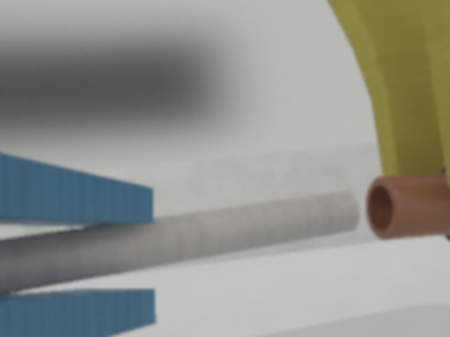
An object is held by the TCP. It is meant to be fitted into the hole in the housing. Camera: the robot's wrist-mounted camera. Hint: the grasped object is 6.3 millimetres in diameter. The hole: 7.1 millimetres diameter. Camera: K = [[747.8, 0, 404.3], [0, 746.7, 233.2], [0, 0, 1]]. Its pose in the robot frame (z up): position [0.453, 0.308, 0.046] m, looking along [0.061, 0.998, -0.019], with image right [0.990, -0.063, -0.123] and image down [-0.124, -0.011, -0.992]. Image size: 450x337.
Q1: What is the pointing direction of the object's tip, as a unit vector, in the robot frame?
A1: [0.84, 0.54, 0.04]
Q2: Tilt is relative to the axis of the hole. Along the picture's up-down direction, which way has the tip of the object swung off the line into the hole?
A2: Upward
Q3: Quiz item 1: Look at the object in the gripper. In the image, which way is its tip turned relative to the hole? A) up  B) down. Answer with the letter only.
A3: A
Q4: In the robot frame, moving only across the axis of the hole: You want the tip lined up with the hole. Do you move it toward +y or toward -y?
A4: -y
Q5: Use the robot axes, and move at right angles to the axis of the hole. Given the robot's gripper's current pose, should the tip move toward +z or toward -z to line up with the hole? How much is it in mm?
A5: 0.0 mm
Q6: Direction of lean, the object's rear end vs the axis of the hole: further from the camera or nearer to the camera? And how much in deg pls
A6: 4° nearer
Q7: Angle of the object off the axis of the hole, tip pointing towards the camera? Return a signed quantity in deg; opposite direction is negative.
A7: -4
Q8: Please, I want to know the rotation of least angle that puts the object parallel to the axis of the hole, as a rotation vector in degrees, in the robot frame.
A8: [-3, 4, -3]
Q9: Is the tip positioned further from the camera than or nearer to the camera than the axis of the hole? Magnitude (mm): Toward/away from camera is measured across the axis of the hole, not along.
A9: 1.4 mm further
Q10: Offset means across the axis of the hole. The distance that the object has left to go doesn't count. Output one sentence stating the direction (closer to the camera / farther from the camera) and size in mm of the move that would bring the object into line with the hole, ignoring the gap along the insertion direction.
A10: Move it 1.4 mm closer to the camera.
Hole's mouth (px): [380, 208]
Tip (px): [347, 210]
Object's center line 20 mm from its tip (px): [221, 231]
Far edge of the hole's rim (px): [368, 208]
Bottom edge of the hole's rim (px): [381, 231]
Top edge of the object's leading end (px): [344, 190]
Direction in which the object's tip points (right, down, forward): [0.79, -0.15, 0.59]
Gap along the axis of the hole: 4.9 mm
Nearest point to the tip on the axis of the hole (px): [352, 209]
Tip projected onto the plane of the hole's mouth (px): [375, 209]
